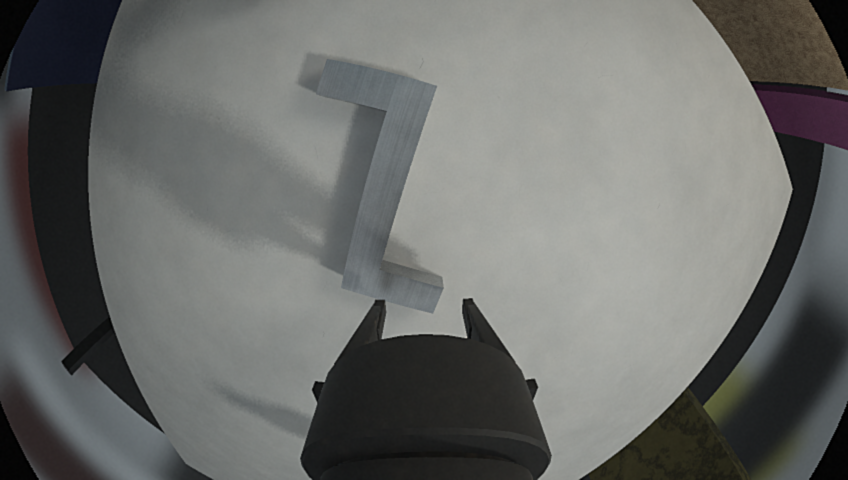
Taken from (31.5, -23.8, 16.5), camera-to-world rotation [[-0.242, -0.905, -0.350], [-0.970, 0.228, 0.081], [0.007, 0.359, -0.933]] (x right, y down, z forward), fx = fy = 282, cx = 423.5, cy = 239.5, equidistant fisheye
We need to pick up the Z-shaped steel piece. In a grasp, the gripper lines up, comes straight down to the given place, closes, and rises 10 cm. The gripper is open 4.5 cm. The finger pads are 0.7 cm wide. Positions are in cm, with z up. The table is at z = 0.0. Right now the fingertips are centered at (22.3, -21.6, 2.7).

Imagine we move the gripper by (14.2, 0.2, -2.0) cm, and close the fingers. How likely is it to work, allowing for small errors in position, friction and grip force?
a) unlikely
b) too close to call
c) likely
a
